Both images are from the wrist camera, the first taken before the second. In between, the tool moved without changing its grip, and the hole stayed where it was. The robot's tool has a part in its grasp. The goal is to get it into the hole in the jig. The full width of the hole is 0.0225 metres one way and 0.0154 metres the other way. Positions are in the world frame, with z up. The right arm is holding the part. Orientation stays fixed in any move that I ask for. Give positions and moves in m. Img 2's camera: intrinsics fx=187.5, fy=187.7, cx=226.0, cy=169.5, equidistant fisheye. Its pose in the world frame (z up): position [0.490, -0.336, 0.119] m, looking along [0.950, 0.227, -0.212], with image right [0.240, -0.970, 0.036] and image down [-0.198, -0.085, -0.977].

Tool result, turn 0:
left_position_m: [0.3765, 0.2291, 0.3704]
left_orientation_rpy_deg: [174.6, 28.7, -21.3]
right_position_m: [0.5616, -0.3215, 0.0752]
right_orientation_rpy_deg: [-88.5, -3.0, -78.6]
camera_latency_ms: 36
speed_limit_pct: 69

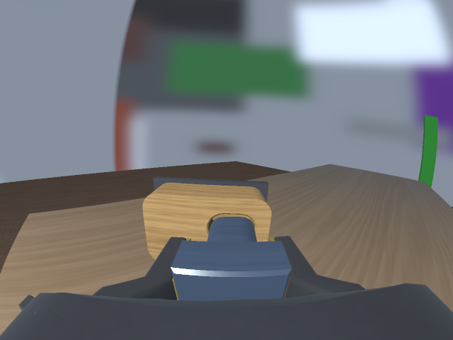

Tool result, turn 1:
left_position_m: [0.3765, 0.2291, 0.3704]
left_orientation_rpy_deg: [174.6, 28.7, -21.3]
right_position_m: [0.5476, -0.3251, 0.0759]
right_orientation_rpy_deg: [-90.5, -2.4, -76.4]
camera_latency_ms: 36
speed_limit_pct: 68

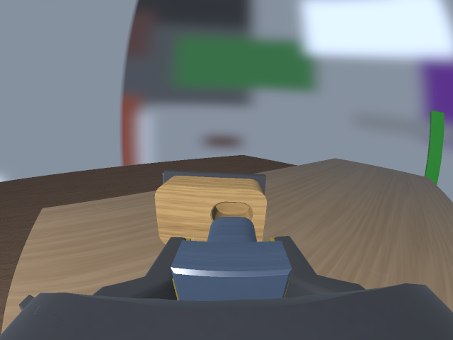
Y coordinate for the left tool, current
0.2291 m
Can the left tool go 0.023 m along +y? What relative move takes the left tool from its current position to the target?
[0.0000, 0.0230, 0.0000]
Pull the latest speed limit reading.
68%
